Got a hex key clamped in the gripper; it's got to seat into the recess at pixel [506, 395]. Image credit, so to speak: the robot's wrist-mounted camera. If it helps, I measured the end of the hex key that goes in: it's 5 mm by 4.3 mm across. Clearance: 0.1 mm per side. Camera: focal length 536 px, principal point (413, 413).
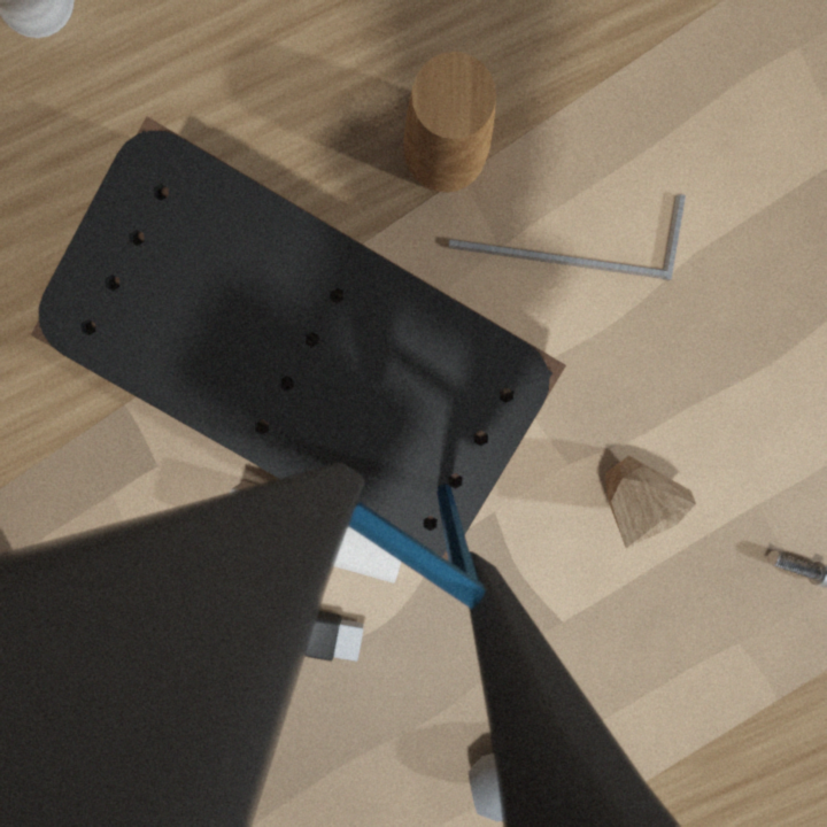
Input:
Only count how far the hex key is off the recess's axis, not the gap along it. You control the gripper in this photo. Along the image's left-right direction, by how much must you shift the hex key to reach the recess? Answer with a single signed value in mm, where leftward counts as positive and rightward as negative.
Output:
-19.9 mm
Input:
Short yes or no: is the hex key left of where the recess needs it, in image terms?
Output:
Yes
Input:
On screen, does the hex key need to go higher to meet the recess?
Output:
Yes
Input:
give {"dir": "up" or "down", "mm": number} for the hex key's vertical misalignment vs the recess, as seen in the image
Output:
{"dir": "down", "mm": 30.4}
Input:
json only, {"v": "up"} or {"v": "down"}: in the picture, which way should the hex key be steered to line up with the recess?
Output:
{"v": "up"}
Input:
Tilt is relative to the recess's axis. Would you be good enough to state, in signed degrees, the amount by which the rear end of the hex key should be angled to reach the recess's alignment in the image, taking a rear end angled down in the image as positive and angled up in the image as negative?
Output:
-2°
